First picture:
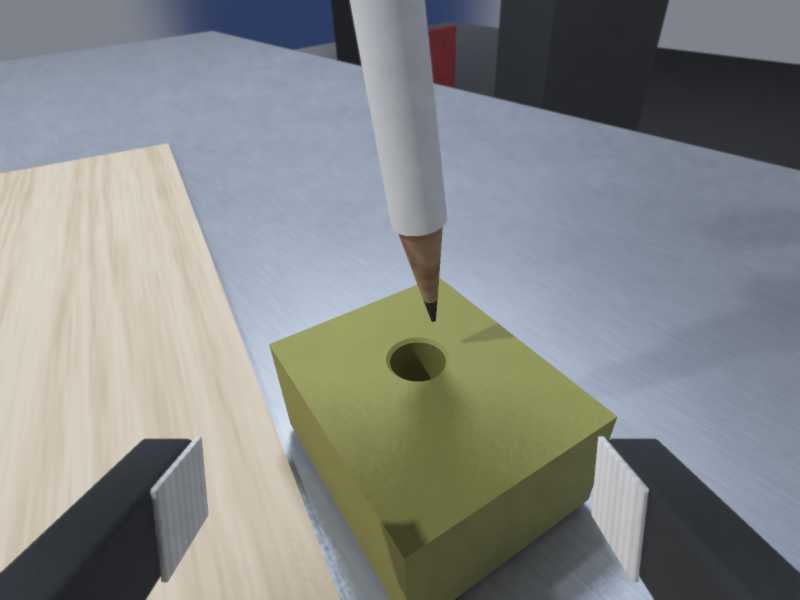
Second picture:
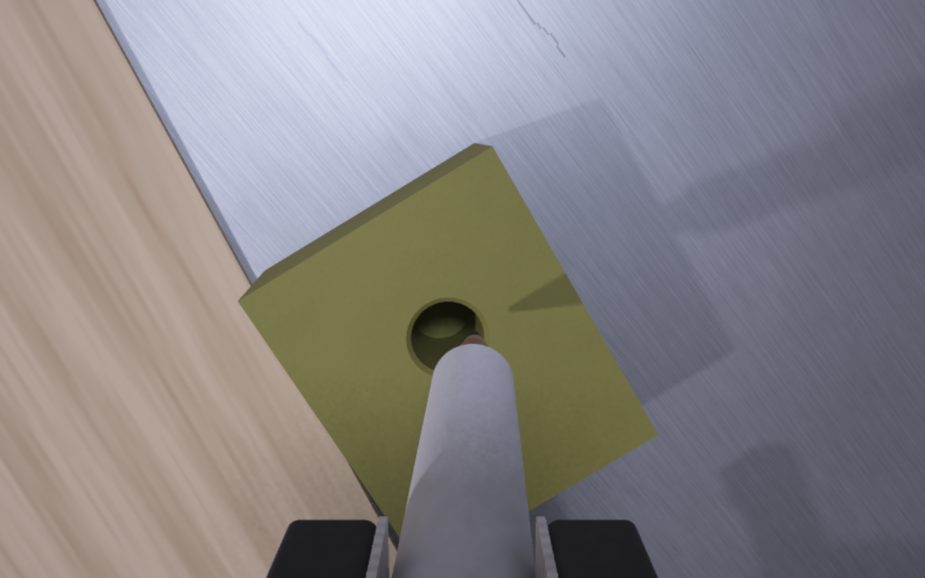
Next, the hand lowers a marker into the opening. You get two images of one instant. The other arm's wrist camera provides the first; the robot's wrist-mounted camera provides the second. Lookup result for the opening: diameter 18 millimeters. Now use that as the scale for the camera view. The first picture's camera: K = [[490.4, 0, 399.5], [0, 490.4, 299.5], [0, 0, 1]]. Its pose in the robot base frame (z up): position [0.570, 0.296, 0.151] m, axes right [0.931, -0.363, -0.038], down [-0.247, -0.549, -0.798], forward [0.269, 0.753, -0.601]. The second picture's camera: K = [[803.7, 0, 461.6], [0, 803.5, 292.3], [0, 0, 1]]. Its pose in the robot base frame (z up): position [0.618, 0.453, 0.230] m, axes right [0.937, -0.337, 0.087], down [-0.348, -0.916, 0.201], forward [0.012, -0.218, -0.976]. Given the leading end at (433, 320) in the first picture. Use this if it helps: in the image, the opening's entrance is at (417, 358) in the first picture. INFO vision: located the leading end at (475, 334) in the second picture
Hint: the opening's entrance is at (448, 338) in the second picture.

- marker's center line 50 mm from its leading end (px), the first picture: (411, 168)
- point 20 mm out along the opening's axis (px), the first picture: (416, 309)
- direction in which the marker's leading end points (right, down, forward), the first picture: [0.15, 0.78, 0.60]
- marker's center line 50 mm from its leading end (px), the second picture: (471, 411)
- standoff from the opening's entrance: 12 mm
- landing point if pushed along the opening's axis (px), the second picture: (469, 321)
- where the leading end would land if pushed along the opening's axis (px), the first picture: (433, 348)

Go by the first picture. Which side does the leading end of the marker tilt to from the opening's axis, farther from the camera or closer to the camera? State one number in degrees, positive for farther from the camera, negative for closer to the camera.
0.9

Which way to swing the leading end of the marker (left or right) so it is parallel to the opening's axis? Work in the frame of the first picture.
left

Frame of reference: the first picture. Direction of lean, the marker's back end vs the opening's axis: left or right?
left

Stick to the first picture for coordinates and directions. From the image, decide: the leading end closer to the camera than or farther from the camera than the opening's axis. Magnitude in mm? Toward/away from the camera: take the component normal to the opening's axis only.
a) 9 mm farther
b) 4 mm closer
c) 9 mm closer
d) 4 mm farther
d

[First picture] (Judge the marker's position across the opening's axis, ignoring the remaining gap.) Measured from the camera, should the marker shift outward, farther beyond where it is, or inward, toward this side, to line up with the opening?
Inward

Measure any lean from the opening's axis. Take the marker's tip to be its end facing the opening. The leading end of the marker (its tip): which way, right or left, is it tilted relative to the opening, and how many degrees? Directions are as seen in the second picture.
Right, 6.3°

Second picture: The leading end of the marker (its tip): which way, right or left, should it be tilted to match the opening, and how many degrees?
Left, 6.3°

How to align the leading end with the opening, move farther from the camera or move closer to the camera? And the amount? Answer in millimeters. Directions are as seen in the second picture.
farther, 2 mm

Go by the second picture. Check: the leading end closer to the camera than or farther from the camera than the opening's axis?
closer
